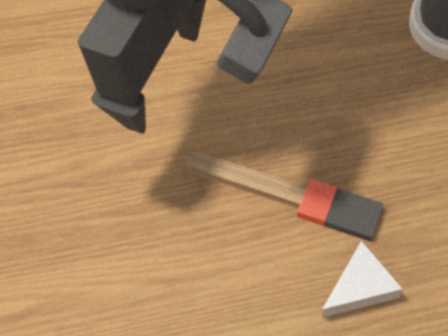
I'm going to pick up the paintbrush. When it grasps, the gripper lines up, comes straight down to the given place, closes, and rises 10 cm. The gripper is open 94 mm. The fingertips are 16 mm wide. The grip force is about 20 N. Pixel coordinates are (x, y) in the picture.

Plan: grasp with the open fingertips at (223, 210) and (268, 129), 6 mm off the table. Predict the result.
It's held firmly, and lifts cleanly.
